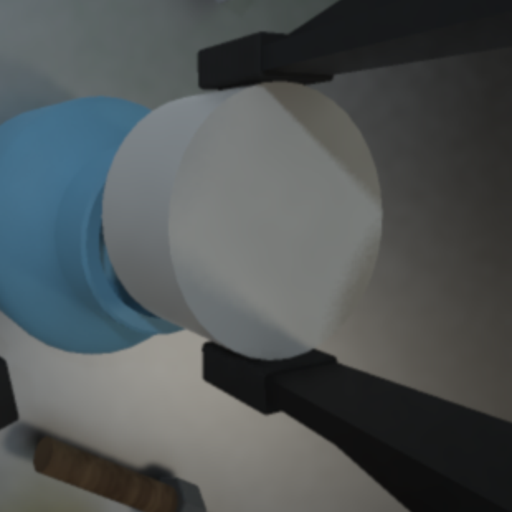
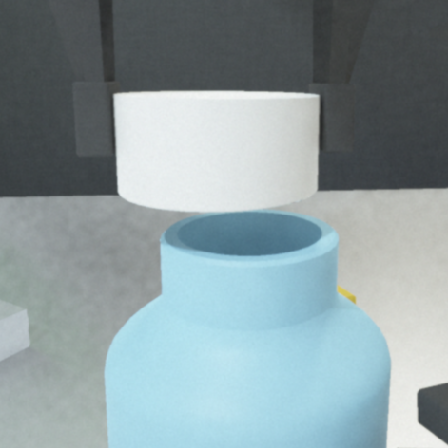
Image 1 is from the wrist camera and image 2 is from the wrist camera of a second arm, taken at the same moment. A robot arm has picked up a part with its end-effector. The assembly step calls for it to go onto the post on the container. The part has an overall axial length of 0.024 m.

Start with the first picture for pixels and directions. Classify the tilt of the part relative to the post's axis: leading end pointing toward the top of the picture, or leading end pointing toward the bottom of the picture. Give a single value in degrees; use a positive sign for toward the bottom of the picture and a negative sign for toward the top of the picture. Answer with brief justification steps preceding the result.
Leading end at [202, 210]
20 mm back along its center line: [269, 218]
If it were straight, that would be at [269, 218]
The difference has a component of 0.0 px toward the bottom of the picture
At about 5.27 px/mm, that's 0.0 / 5.27 = 0.0 mm
Its rear end leans asin(0.0 / 20) = 0° that way
Answer: 0
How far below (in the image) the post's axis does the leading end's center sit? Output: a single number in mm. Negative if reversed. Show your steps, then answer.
Leading end at [202, 210], post at [169, 238]
Gap along the axis ≈ 12.3 mm
Pushed straight on, it lands at [170, 206]
Its miss has a component of 32.2 px toward the top of the picture
Scale that way ≈ 4.11 px/mm
Offset = 32.2 / 4.11 = 7.8 mm
Answer: -7.8
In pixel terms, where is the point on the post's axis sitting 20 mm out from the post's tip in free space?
[224, 250]
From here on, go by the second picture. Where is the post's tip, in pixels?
[250, 230]
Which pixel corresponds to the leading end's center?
[220, 186]
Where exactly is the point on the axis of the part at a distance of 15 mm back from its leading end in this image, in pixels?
[219, 129]
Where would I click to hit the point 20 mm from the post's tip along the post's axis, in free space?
[250, 157]
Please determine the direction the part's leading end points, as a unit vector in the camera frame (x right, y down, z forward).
[-0.01, 0.98, 0.18]
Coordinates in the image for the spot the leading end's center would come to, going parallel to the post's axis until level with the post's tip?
[220, 231]
